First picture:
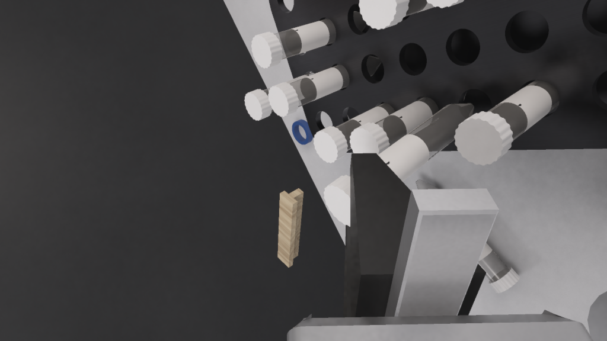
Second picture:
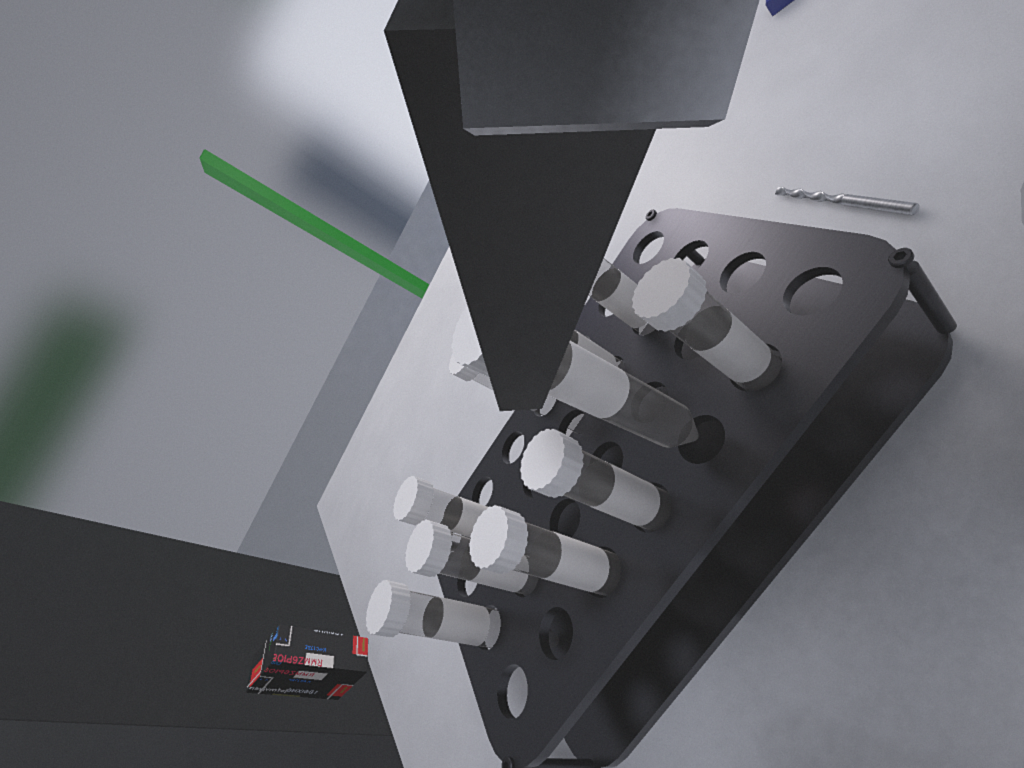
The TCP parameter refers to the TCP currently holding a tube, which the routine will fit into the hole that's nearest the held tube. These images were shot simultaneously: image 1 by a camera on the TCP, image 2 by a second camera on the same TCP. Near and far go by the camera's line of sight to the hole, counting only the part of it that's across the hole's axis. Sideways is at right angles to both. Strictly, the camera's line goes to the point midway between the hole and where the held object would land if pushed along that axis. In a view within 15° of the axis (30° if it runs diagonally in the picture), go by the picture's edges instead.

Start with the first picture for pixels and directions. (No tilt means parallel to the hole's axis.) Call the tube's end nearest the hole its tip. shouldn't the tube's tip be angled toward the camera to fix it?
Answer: no
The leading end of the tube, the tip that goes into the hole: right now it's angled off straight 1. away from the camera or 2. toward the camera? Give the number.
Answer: 2
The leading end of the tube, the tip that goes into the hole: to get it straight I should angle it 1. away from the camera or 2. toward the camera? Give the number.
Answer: 1
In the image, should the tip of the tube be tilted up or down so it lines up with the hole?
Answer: down
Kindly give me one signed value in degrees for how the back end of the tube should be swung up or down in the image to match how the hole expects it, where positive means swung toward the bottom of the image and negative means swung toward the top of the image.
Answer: -4°
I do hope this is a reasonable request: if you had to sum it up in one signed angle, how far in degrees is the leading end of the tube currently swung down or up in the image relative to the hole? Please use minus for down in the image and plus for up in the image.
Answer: +4°
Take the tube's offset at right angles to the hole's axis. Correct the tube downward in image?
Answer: Yes
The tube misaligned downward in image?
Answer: No
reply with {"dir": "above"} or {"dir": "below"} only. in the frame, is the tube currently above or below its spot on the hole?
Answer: {"dir": "above"}
